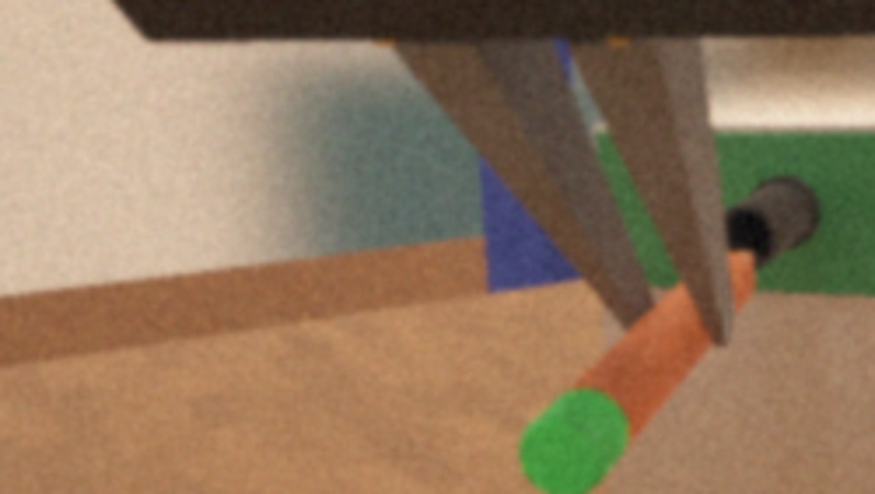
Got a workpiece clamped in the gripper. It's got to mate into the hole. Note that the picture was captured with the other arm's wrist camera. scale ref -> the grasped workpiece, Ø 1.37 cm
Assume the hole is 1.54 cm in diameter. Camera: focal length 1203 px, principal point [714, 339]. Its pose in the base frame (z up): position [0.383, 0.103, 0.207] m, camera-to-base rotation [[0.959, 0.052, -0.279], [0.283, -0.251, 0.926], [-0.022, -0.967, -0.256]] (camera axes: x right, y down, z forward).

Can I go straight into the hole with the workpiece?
No. Swing the workpiece's tail end 3° left and 2° toward the top of the picture, pivoting on its leading end. Move the workpiece 5.9 mm left and 0.9 mm toward the top of the picture. Then slide it straight in.
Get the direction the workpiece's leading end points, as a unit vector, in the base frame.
[-0.05, 1.00, 0.04]
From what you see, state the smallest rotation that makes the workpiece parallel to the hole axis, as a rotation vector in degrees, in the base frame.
[-2, 0, -3]
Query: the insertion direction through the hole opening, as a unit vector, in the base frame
[0.00, 1.00, 0.00]
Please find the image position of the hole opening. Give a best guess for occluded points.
[744, 238]
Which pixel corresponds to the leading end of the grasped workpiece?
[751, 253]
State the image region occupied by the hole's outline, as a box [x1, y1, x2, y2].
[716, 210, 772, 266]
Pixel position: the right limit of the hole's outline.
[772, 240]
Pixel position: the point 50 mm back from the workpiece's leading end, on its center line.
[702, 305]
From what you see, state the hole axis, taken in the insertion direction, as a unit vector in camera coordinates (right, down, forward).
[0.28, -0.25, 0.93]
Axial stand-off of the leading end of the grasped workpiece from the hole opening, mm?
Can't tell exactly from this far: roughly 0 to 33 mm. A closer look would help.
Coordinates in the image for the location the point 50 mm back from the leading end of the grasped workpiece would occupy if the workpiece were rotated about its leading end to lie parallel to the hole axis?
[692, 296]
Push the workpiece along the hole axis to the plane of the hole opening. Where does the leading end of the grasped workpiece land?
[765, 243]
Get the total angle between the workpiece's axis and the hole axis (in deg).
3°
